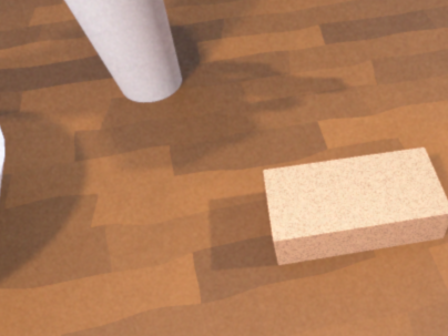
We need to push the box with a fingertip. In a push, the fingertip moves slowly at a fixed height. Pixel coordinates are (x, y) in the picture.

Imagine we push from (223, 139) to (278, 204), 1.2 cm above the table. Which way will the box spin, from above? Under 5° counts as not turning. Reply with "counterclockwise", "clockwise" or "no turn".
counterclockwise
